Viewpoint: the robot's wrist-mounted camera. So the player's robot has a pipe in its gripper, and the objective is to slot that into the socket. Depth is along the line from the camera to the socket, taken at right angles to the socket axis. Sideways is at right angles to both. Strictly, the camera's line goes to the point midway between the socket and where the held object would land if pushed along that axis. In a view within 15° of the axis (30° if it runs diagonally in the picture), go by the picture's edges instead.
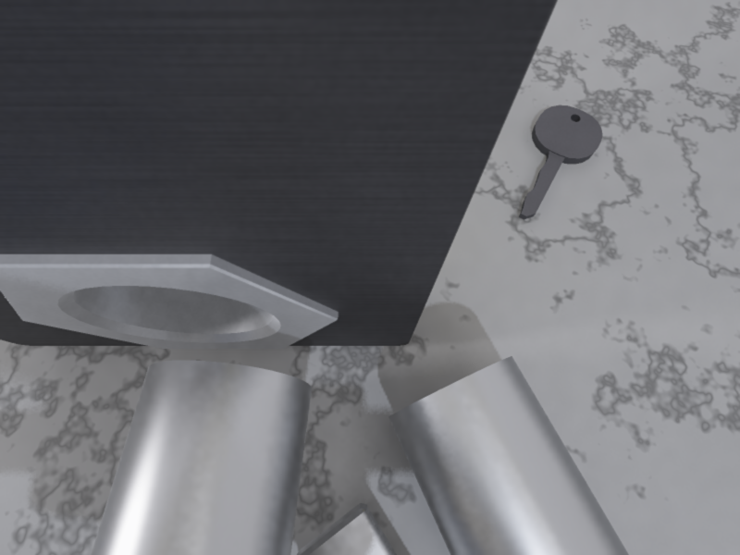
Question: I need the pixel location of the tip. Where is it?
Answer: (233, 380)

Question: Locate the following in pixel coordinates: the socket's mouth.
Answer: (179, 320)

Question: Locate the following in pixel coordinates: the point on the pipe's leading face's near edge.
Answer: (242, 365)

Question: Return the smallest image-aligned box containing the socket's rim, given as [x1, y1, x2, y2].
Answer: [70, 290, 271, 340]

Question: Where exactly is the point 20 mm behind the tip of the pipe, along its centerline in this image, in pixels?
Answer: (213, 474)

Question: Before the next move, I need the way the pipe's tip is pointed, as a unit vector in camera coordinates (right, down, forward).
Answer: [0.07, -0.90, 0.44]

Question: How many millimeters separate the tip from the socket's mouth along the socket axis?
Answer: 12.0 mm

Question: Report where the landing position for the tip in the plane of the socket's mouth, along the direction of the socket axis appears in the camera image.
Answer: (239, 331)

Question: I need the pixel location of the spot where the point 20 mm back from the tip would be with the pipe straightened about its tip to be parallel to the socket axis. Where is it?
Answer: (222, 474)

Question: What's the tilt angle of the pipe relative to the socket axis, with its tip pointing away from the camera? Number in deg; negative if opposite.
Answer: 2

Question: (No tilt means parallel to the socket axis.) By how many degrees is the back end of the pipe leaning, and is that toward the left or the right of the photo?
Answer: 5°, toward the left.

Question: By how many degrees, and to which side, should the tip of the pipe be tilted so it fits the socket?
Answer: 5° to the left

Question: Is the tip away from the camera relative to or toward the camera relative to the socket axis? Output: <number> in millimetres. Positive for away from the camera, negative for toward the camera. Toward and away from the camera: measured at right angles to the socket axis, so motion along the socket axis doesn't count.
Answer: 5.1

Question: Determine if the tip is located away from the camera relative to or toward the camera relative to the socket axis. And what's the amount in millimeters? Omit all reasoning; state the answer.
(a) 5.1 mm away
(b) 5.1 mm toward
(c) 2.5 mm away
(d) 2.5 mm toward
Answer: a
